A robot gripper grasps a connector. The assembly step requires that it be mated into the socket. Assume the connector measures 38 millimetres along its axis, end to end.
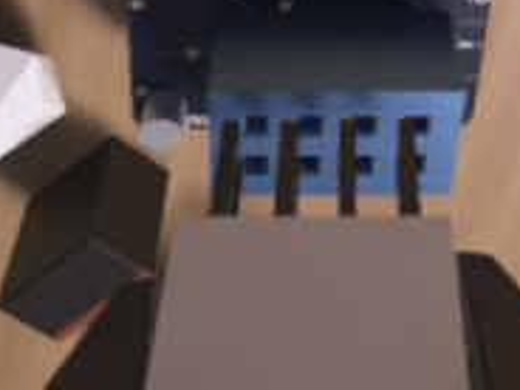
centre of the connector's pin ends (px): (319, 144)
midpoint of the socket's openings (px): (334, 145)
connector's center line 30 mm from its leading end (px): (310, 384)
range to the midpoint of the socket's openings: 14.8 cm
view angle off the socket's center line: 49°
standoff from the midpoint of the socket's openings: 5.8 mm
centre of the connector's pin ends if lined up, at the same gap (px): (336, 179)
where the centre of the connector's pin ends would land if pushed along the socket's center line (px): (318, 111)

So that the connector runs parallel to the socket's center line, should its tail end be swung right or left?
right

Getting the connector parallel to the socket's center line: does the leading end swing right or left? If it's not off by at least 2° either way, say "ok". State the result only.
left

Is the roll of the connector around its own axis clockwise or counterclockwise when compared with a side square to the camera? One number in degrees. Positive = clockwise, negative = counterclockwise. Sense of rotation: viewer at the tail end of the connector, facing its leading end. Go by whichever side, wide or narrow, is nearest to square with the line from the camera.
-3

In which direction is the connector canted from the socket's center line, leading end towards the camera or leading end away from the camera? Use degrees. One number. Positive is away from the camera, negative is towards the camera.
-4

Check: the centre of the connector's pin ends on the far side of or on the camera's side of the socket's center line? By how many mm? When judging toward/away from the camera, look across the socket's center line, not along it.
camera's side, 7.1 mm

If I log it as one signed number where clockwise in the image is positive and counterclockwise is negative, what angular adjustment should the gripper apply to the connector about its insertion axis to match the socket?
4°

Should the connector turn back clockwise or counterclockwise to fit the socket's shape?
clockwise
